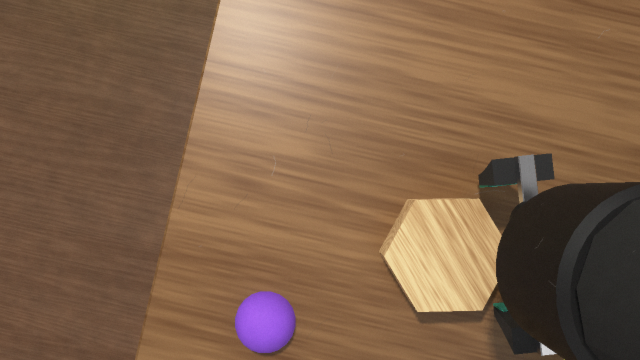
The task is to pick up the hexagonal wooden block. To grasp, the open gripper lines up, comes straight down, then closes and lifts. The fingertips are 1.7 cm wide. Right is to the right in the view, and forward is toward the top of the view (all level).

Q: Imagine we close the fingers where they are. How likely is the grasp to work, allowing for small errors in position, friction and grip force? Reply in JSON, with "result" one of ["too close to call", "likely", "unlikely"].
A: {"result": "unlikely"}
